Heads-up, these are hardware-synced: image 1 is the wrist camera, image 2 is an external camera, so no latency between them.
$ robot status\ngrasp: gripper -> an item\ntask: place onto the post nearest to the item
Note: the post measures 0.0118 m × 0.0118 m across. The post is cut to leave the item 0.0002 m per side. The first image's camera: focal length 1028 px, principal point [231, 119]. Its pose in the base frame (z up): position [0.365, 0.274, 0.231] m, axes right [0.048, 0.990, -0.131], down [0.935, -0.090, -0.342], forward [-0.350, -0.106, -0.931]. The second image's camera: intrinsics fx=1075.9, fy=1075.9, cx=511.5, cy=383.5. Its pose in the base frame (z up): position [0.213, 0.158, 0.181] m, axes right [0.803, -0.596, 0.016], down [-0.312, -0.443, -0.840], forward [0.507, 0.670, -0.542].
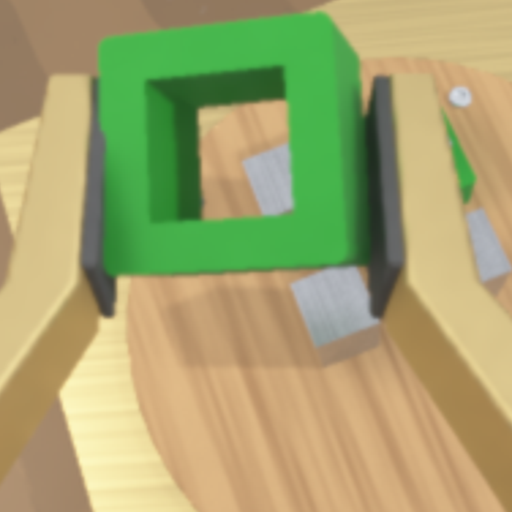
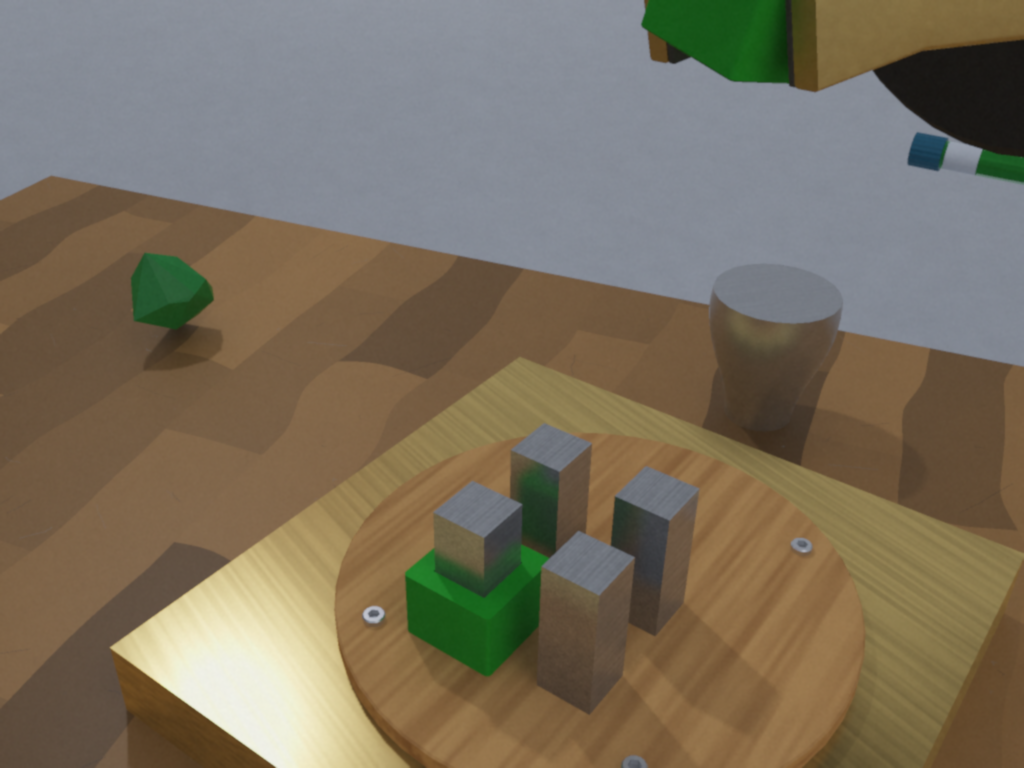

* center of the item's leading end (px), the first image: [261, 164]
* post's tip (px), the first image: [334, 302]
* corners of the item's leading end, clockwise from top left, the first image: [157, 72], [359, 50], [375, 266], [165, 277]
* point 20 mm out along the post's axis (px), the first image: [329, 280]
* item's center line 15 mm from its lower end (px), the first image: [217, 145]
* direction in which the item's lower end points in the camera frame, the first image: [0.27, 0.15, 0.95]
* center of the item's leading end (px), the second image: [732, 55]
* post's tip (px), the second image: [657, 492]
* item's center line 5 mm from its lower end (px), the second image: [744, 21]
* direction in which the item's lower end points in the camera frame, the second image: [-0.25, 0.80, 0.54]
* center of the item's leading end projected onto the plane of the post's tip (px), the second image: [676, 501]
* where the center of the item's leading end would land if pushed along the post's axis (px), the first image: [311, 310]
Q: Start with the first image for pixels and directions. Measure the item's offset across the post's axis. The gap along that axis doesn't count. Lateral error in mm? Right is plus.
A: -4.0 mm
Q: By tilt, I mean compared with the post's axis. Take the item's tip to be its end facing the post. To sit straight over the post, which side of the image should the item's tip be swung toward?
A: Left
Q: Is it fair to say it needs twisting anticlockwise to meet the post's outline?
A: Yes
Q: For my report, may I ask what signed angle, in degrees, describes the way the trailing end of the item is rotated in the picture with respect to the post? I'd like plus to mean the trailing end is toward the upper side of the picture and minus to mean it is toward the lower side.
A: -11°
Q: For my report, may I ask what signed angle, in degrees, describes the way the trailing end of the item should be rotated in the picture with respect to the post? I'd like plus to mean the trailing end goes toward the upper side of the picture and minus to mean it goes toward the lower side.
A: +11°
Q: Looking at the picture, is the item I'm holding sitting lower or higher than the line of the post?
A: lower
